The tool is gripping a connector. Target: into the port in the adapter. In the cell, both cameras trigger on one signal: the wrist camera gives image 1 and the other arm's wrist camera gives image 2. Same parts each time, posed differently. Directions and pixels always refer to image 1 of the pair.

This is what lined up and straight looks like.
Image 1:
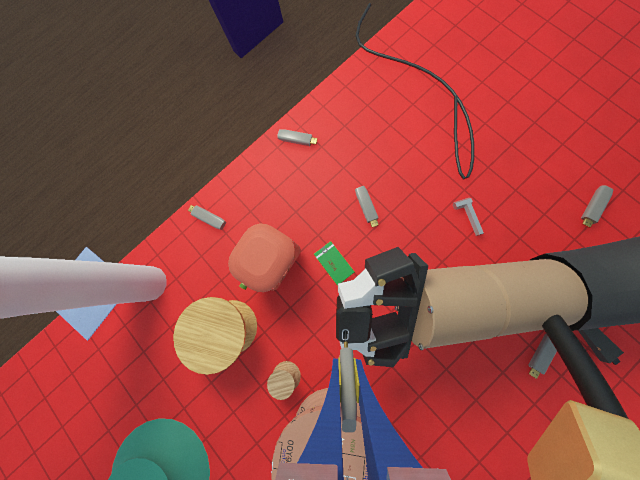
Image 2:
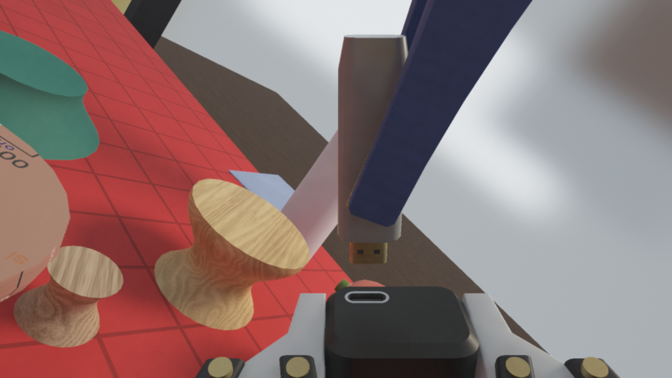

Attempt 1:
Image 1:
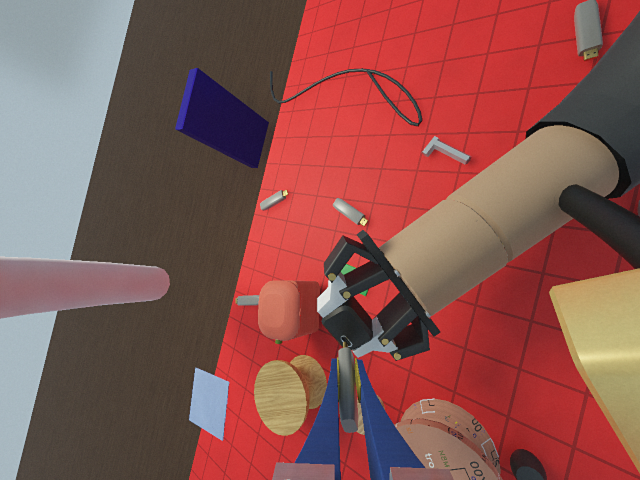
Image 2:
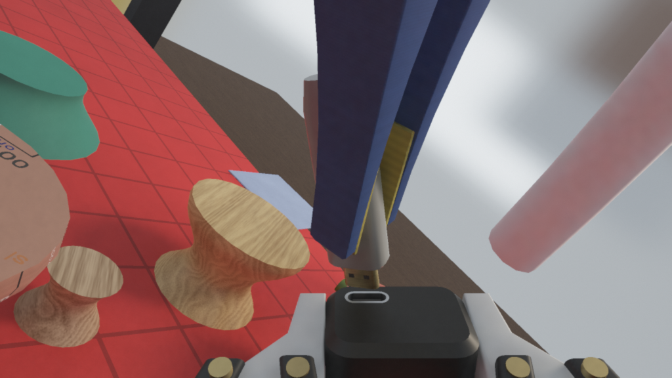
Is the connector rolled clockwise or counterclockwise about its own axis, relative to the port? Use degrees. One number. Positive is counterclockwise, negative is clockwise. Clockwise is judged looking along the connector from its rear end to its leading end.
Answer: -23

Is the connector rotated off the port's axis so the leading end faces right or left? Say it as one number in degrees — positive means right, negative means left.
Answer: -6

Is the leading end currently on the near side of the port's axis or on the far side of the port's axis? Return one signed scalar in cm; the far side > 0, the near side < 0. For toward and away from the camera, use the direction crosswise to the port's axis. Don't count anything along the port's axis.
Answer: 0.14

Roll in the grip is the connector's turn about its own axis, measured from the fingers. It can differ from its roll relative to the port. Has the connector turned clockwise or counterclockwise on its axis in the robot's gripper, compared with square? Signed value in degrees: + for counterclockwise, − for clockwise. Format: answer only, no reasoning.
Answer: 16
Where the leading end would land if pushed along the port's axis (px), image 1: x=346, y=342
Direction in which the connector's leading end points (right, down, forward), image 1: [0.03, -0.45, 0.89]

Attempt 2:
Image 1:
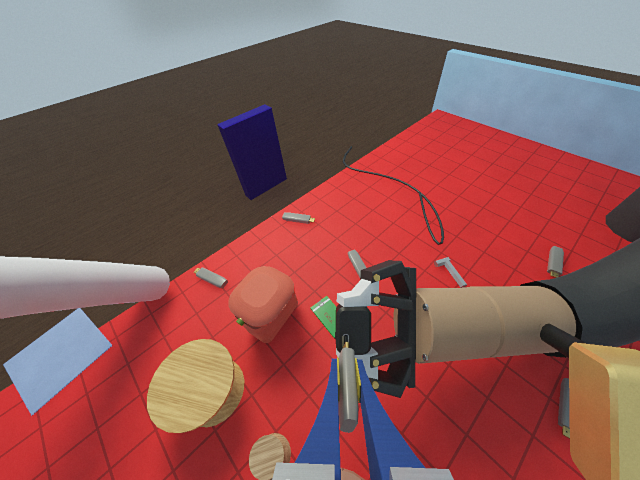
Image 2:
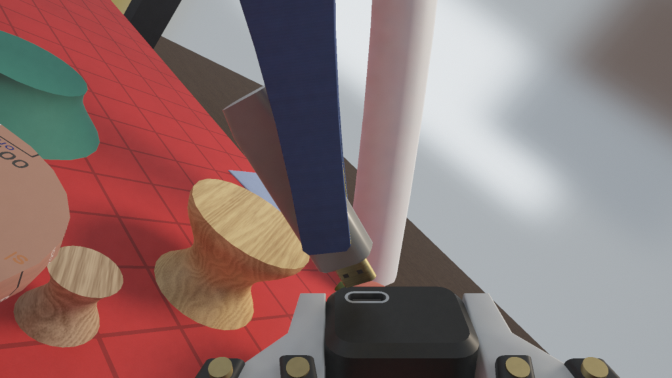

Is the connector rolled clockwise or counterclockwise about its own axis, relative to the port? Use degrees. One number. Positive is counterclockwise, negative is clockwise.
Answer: -15

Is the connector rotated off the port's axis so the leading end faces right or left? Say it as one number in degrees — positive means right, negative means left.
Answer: 8

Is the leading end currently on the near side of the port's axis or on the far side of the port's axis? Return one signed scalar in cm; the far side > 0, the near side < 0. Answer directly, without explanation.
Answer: 0.14

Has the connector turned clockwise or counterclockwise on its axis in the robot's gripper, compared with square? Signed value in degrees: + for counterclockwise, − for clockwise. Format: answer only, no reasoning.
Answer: -15
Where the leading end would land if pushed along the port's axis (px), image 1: x=345, y=343
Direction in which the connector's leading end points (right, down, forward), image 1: [0.03, -0.45, 0.89]

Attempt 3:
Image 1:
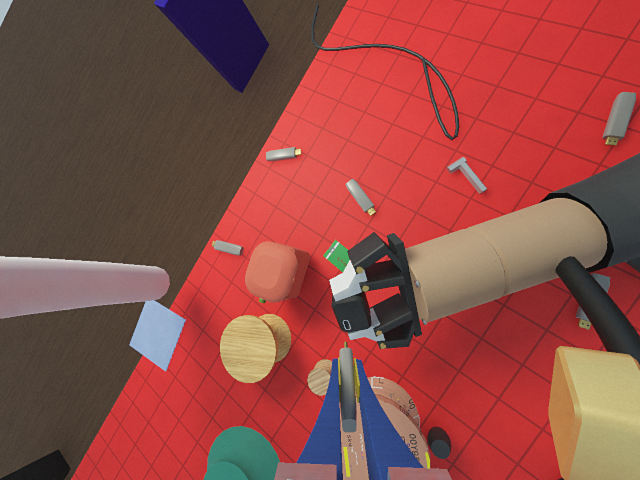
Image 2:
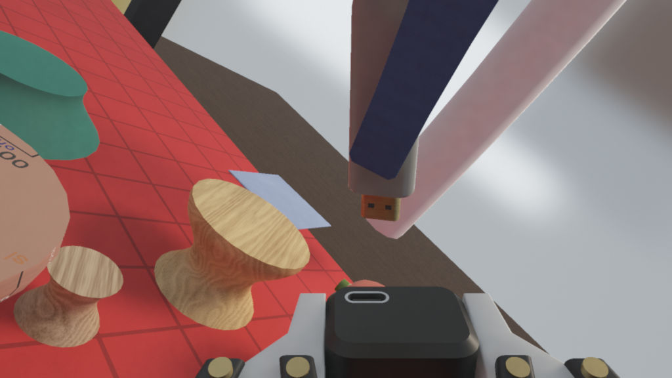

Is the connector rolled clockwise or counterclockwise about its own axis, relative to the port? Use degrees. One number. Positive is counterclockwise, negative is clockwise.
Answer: -13

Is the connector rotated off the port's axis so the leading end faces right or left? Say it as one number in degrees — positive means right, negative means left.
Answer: -3

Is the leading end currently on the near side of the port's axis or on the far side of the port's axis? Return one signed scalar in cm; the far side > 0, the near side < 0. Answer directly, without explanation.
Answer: -0.22

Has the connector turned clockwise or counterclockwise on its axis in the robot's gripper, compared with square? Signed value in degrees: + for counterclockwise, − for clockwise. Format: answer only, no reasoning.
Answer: 5
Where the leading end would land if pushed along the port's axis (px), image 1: x=346, y=322
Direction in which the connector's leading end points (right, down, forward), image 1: [0.03, -0.45, 0.89]
